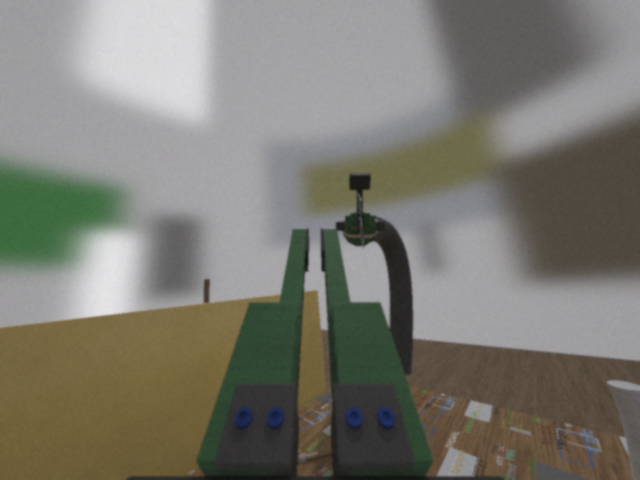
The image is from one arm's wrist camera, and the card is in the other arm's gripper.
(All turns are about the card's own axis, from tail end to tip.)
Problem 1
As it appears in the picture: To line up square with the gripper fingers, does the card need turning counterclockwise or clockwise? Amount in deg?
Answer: Clockwise, 3 degrees
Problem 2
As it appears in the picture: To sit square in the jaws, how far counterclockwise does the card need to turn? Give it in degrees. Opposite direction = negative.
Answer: -3
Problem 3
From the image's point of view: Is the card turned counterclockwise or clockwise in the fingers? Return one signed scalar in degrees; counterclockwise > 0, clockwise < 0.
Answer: 3
